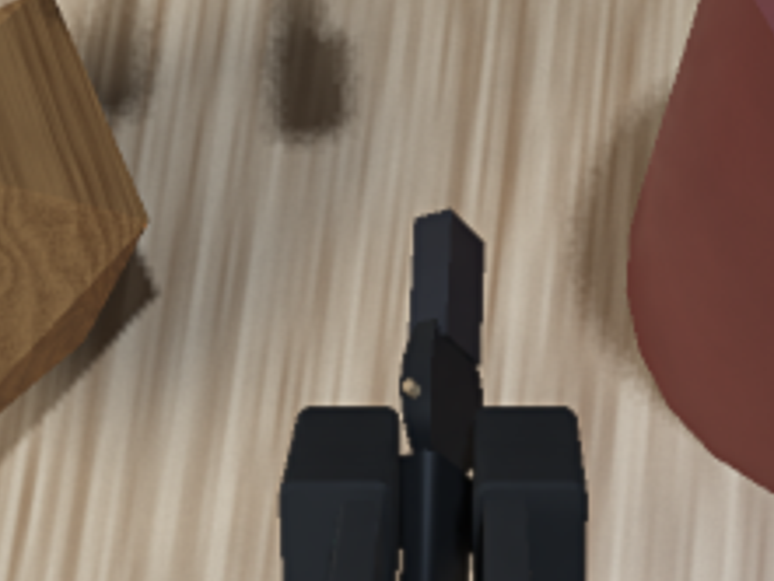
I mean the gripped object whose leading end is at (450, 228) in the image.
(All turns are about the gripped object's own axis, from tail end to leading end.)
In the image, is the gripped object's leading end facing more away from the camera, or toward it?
away
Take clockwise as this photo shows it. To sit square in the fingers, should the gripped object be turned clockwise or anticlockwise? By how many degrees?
clockwise, 28°
